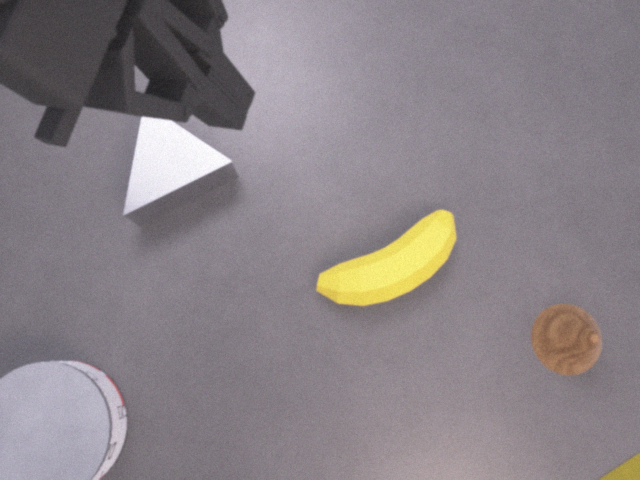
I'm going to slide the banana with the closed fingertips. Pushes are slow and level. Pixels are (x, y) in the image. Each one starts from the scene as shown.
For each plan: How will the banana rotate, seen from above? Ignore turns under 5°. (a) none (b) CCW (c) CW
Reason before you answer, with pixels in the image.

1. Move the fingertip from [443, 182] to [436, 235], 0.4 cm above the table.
Center of mass: [394, 264]
Looking along the push, its line passes 2.7 cm left of the center of mass.
Pushing on the left turns it clockwise.
Answer: c

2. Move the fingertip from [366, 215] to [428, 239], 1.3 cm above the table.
Center of mass: [394, 264]
Looking along the push, its line passes 2.5 cm left of the center of mass.
Pushing on the left turns it clockwise.
Answer: c
